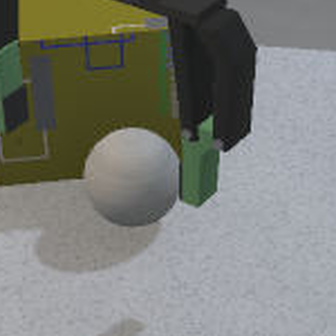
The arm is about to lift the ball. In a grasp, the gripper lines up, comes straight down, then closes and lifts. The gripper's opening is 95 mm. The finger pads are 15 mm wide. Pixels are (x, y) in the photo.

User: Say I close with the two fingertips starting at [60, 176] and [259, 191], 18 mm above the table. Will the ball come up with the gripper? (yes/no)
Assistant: yes
